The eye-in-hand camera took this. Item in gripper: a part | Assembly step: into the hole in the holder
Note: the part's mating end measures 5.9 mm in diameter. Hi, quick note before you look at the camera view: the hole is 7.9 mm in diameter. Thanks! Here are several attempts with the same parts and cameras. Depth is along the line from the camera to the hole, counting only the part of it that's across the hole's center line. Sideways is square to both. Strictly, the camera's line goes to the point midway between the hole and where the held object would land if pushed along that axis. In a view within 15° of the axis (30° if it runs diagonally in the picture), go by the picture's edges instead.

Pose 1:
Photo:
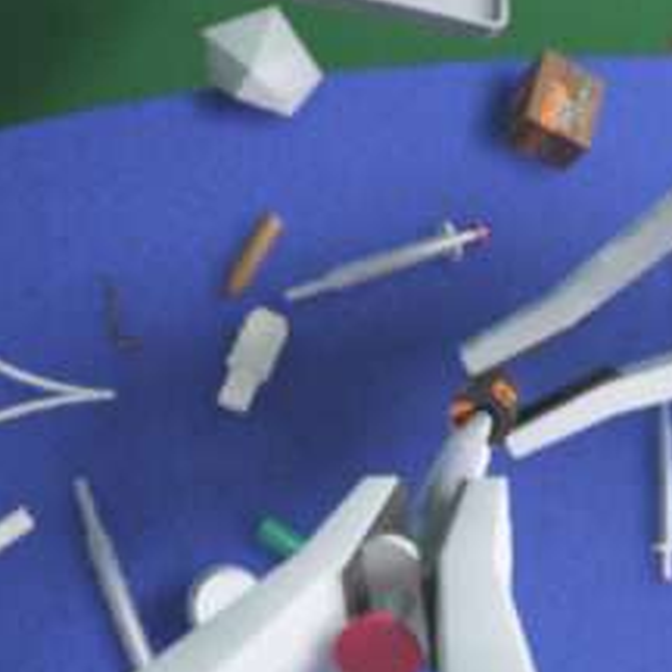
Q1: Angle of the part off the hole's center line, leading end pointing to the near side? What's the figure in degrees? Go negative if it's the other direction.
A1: 0.0
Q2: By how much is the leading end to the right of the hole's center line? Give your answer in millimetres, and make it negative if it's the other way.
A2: 0.0
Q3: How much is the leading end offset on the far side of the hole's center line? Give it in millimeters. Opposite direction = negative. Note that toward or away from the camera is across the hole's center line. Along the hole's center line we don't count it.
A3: 0.0
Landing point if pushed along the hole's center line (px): (481, 420)

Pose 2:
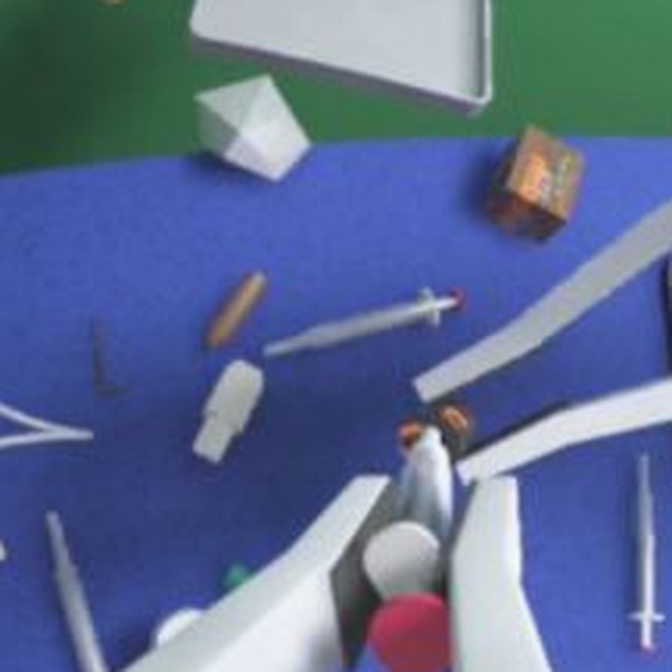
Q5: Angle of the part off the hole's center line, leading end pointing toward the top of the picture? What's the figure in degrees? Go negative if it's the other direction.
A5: 4.2
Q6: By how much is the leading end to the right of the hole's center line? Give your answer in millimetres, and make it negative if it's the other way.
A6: 0.0
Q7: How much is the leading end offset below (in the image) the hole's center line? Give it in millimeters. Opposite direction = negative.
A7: -1.6
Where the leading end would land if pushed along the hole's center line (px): (429, 436)

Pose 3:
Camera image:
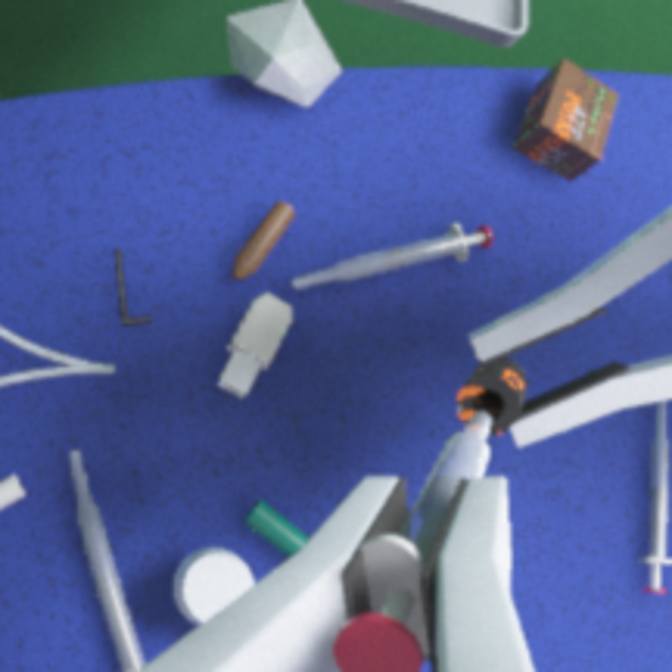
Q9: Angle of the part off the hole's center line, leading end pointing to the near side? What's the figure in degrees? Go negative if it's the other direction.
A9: 1.7
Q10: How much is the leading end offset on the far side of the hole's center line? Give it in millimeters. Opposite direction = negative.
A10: 3.8
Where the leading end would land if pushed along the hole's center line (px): (481, 418)

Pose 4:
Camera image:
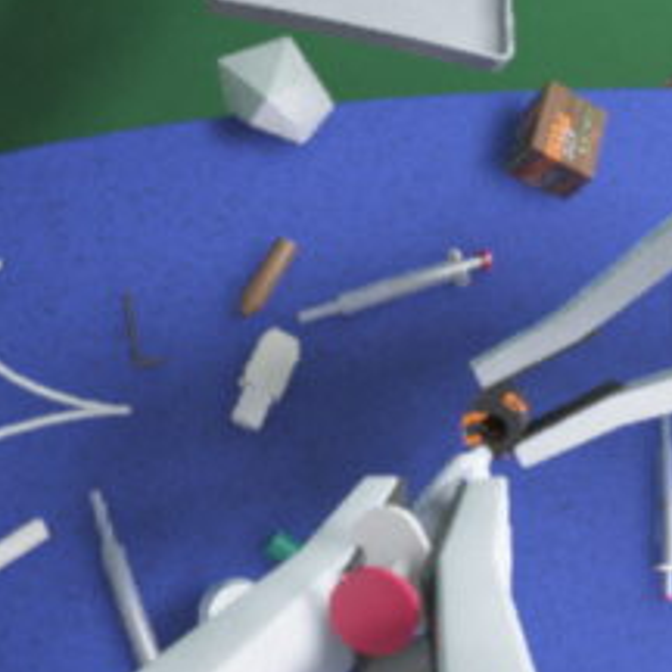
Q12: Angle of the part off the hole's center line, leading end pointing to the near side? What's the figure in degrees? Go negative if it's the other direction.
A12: -5.4
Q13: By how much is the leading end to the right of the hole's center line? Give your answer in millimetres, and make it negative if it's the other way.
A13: 0.0
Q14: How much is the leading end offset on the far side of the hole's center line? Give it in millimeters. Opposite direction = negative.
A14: 4.4
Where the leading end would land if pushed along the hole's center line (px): (485, 444)

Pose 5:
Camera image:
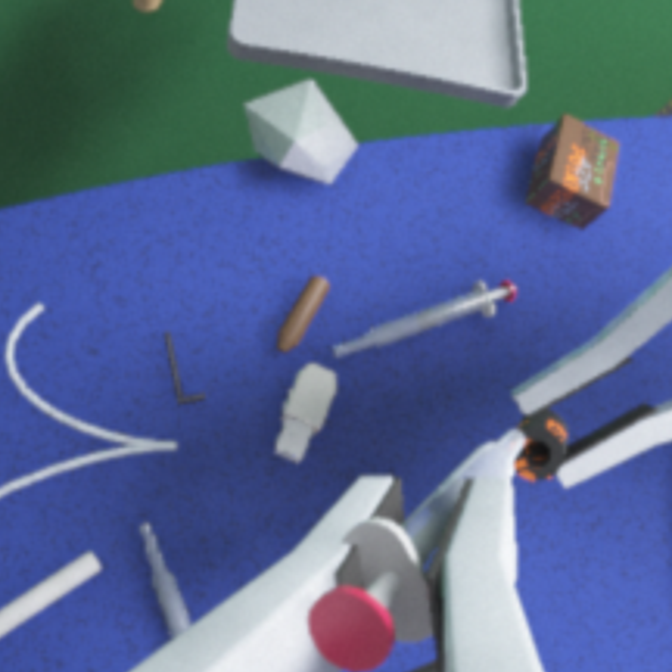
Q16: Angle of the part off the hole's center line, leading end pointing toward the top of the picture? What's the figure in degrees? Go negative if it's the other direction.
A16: -0.5
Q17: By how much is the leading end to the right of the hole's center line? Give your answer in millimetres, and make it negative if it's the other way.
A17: -3.4
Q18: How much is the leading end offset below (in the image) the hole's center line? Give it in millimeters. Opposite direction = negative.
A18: -10.0
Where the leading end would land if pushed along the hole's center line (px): (523, 417)

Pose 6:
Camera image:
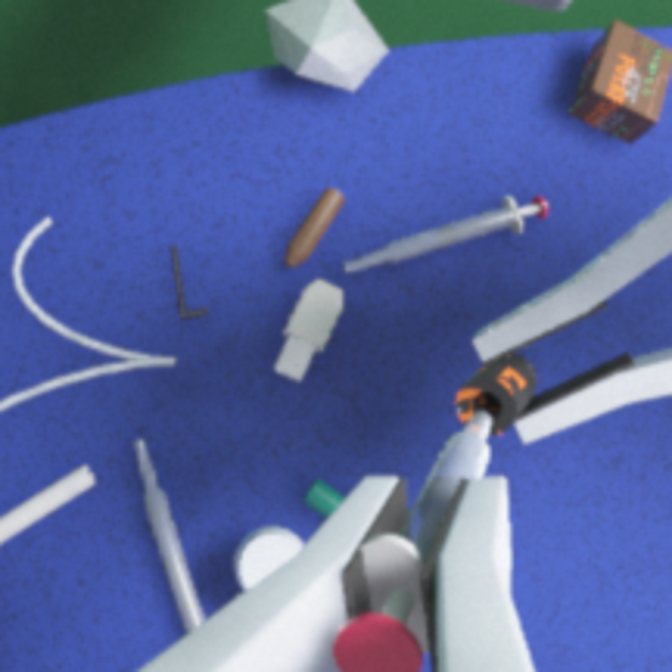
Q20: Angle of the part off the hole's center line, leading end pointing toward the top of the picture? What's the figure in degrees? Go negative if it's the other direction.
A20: -3.0
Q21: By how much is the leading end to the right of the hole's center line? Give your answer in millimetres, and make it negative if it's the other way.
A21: 0.1
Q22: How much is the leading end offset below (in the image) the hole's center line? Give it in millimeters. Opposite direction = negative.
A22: 1.8
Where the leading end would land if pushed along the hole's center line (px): (486, 413)

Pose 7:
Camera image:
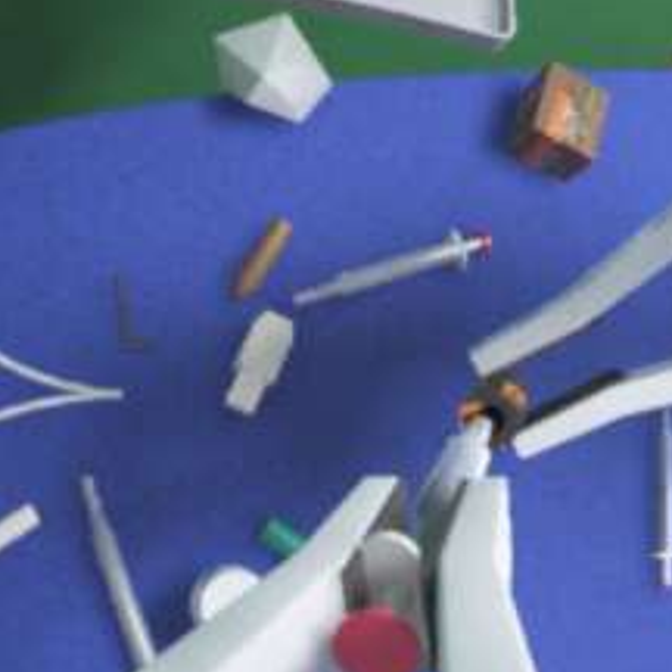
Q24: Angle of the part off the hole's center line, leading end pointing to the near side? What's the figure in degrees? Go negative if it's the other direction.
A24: 0.0
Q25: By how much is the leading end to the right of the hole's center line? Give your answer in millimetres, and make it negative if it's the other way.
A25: -1.6
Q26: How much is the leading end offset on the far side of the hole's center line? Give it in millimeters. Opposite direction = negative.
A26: 0.8
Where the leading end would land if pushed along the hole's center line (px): (482, 420)

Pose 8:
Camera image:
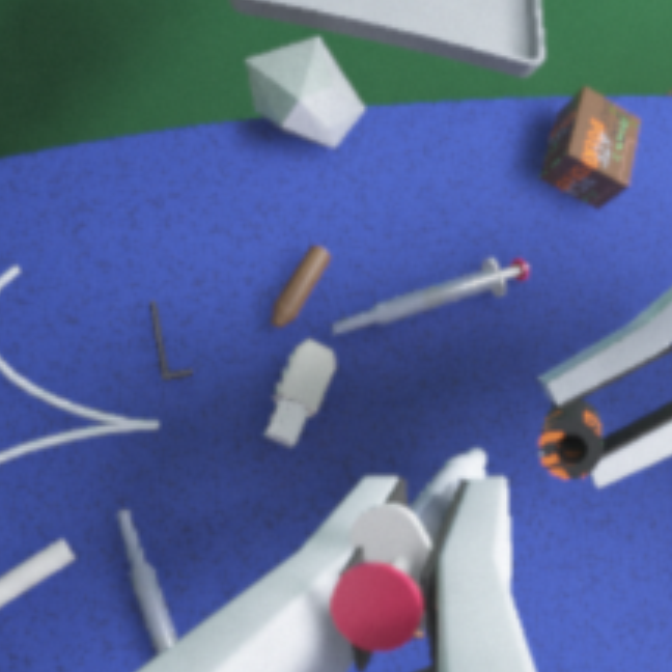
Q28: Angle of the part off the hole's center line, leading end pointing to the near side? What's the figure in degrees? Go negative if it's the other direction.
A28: -6.0
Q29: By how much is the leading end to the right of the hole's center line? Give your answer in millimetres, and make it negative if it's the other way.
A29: -21.5
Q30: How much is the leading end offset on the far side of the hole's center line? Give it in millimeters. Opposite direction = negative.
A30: 8.4
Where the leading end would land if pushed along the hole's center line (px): (476, 457)
